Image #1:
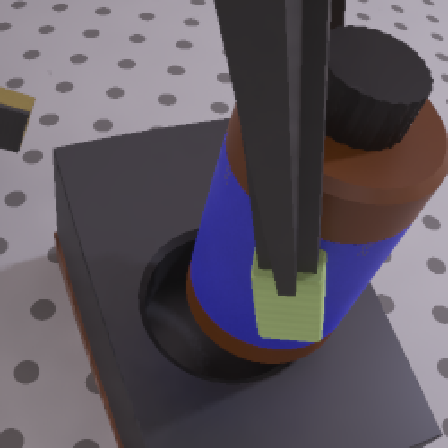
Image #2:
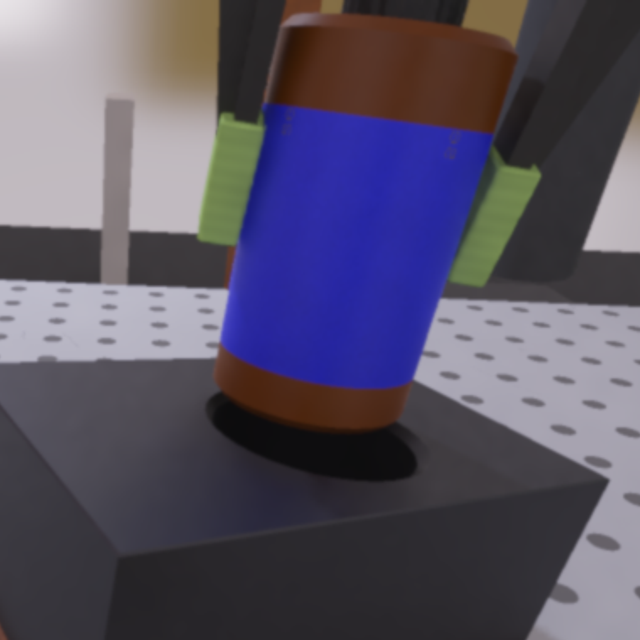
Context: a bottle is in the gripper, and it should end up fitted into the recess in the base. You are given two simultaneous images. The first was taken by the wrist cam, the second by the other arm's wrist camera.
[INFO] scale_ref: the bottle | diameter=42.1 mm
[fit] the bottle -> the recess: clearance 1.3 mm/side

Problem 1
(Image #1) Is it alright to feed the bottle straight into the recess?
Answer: No. Move the bottle 0.8 cm left and 0.4 cm closer to the camera. Then guide it straight in.
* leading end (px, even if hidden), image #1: (262, 295)
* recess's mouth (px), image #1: (228, 300)
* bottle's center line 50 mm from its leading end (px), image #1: (320, 176)
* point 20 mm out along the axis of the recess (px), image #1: (243, 261)
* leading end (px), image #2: (304, 397)
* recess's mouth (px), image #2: (315, 427)
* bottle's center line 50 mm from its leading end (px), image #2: (366, 153)
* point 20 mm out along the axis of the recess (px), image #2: (342, 337)
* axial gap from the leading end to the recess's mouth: 0.3 cm
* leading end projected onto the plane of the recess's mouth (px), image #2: (300, 411)
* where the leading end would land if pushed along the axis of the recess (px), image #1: (259, 301)
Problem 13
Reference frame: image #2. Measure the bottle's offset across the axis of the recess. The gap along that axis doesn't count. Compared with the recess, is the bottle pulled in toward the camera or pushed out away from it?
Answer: Pushed out
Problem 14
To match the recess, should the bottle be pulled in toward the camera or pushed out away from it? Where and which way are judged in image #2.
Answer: Pulled in
